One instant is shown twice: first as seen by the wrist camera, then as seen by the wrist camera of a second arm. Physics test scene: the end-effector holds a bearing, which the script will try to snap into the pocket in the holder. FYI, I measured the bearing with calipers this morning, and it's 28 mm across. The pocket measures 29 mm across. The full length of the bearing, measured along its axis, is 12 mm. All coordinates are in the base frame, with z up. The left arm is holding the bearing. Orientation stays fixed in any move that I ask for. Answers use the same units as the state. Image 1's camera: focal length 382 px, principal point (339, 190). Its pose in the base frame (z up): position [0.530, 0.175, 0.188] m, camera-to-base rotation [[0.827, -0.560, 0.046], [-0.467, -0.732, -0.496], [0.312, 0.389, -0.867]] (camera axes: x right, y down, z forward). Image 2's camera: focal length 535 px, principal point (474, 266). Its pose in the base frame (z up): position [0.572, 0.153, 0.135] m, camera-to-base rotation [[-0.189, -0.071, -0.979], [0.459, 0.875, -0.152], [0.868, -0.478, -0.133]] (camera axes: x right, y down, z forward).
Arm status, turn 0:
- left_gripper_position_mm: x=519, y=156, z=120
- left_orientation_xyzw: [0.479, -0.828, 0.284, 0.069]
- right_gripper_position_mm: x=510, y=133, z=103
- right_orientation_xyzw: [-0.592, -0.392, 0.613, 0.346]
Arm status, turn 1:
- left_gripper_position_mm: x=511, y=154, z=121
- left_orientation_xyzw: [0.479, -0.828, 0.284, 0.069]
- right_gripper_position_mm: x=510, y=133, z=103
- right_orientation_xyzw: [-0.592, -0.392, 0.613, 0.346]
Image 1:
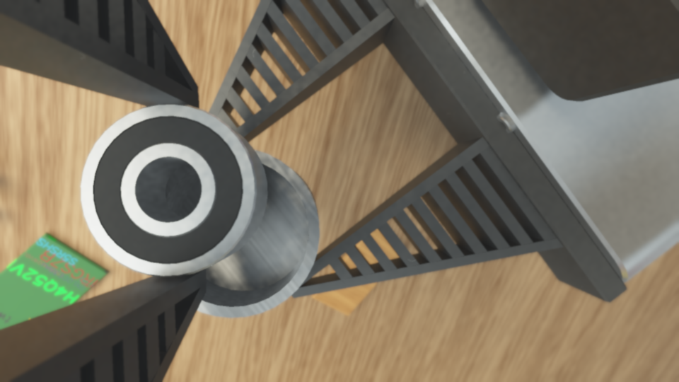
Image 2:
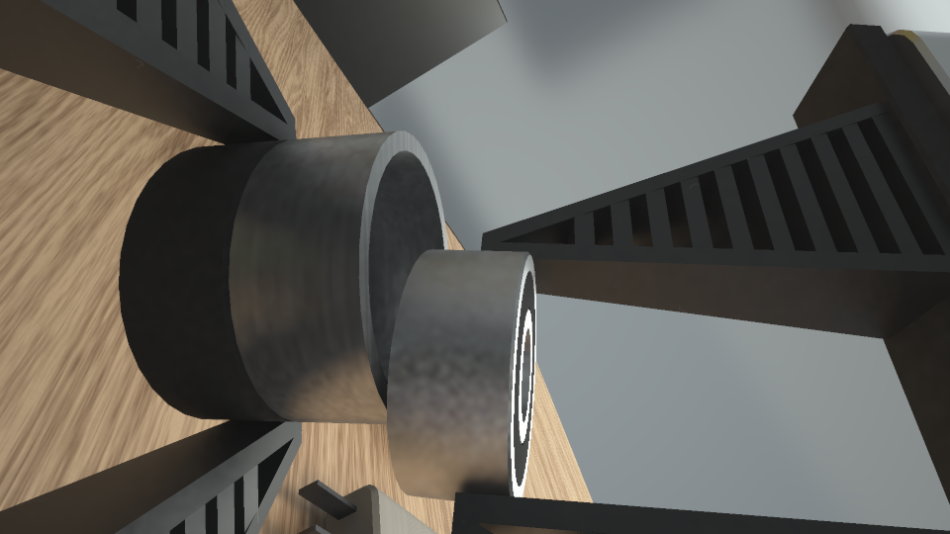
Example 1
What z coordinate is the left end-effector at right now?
121 mm
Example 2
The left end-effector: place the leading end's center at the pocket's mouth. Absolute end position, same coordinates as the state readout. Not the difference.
x=513, y=144, z=125
